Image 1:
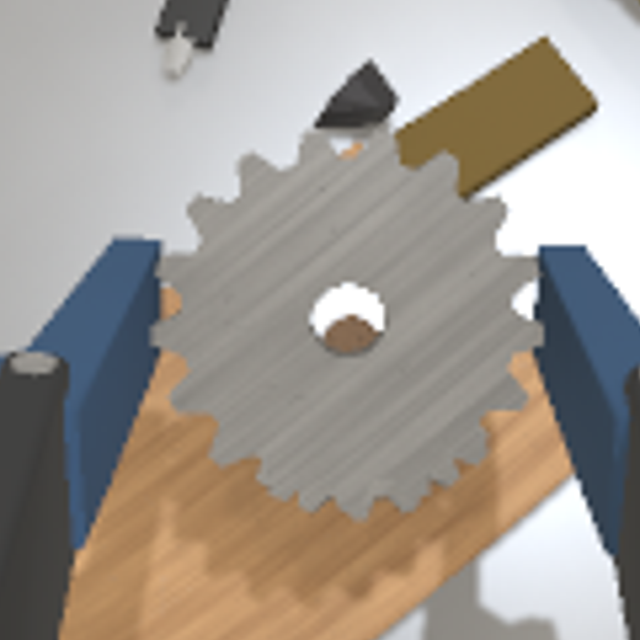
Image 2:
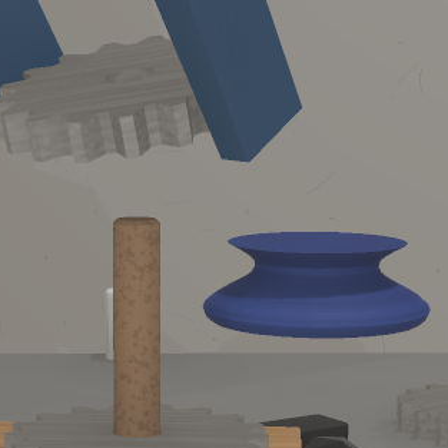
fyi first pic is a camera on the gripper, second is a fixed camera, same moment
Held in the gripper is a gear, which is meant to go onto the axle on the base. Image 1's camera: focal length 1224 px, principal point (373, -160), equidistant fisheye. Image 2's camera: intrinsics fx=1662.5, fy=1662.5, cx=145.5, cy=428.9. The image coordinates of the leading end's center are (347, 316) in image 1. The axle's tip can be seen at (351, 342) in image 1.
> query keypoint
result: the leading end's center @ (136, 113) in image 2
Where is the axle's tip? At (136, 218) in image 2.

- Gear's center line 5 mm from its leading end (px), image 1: (348, 320)
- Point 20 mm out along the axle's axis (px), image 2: (136, 114)
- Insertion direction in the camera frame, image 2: [0.00, 0.97, 0.23]
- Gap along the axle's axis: 20.2 mm
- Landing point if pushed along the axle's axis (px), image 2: (136, 218)
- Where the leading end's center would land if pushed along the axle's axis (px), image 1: (351, 342)
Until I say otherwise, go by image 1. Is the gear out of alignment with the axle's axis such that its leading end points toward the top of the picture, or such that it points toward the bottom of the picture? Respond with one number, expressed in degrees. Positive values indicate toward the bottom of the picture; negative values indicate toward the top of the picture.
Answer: -17
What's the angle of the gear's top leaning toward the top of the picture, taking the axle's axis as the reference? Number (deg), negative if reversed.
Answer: -17
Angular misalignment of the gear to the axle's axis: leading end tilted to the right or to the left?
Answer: Left
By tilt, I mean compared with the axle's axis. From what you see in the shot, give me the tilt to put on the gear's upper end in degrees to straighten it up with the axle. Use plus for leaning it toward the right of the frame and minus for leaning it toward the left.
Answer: -3°
